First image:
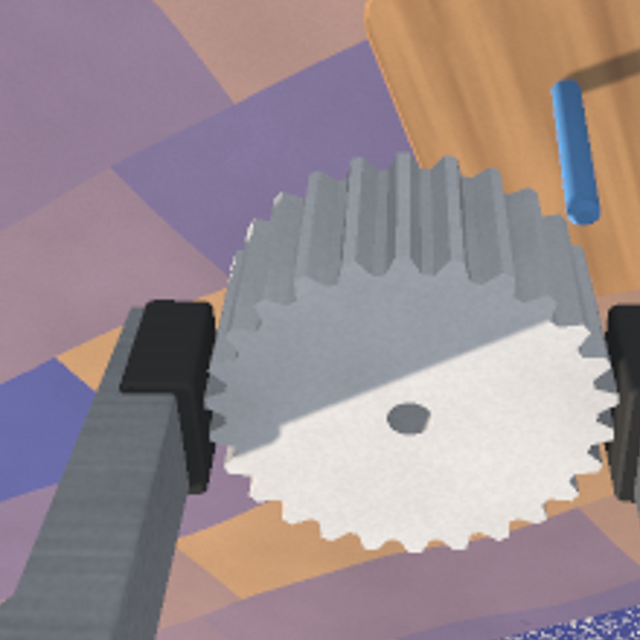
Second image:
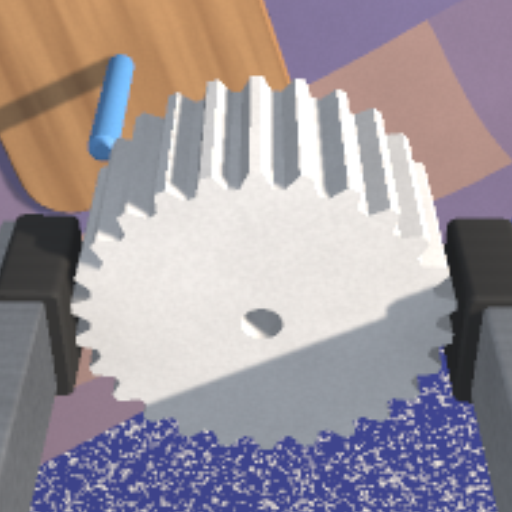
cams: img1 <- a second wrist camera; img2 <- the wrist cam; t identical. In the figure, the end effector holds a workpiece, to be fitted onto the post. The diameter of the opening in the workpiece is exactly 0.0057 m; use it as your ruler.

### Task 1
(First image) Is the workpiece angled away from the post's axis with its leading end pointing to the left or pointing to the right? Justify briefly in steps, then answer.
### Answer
Leading end at (409, 302)
20 mm back along its center line: (409, 410)
If it were straight, that would be at (403, 423)
The difference has a component of 7.3 px to the right
At about 7.82 px/mm, that's 7.3 / 7.82 = 0.9 mm
Its back end leans asin(0.9 / 20) = 3° that way, so its leading end points to the left
Answer: left

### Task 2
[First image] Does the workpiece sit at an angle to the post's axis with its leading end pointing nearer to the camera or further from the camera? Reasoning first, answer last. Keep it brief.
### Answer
If it were straight, the workpiece would be seen about 49° from end-on
It's seen about 42° from end-on
Its back end leans 49 - 42 = 7° nearer to the camera, so its leading end points further from the camera
Answer: further

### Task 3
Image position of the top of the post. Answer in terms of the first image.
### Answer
(584, 218)

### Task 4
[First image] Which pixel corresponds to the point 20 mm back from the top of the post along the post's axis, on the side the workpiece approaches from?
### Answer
(598, 318)

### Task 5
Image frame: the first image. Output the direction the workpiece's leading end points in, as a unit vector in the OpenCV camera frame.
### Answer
[0.04, -0.48, 0.88]

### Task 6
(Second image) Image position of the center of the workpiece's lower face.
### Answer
(261, 215)

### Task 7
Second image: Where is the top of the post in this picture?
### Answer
(102, 151)

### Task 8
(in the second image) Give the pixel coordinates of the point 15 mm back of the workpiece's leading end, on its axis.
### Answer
(261, 288)

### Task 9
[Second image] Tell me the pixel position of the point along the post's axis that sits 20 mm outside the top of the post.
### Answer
(87, 220)

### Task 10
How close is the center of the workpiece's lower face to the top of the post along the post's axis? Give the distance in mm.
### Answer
18.9 mm

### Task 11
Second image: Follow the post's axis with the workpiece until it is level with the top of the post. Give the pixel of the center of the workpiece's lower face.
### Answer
(257, 151)

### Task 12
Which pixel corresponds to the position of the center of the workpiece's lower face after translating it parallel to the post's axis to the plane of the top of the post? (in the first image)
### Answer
(413, 211)
